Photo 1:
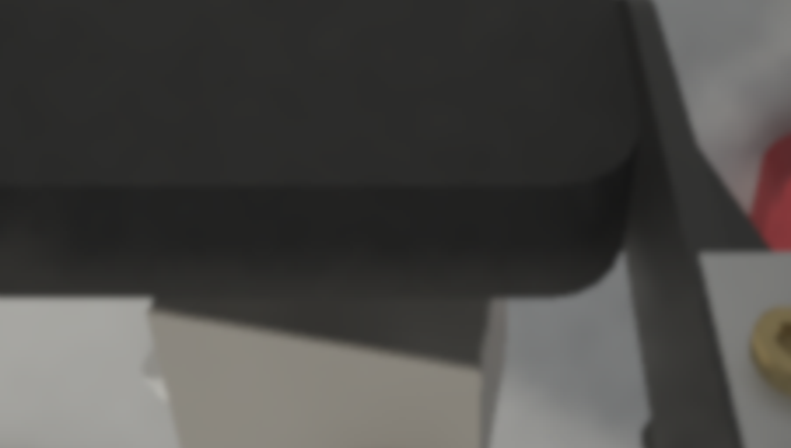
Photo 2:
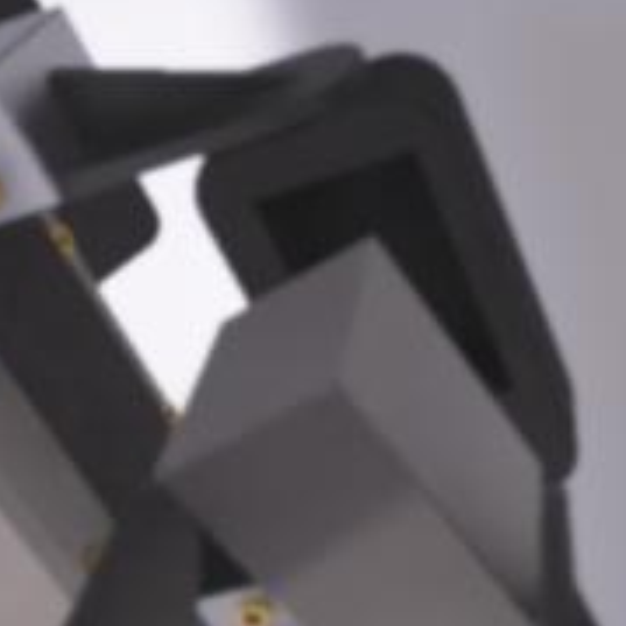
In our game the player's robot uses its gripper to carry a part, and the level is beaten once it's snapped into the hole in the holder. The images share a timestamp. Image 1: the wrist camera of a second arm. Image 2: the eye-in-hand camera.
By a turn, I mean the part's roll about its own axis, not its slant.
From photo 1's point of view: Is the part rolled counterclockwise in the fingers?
No

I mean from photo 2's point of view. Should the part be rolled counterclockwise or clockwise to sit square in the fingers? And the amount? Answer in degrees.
Clockwise, 32 deg

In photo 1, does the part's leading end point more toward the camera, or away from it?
Toward
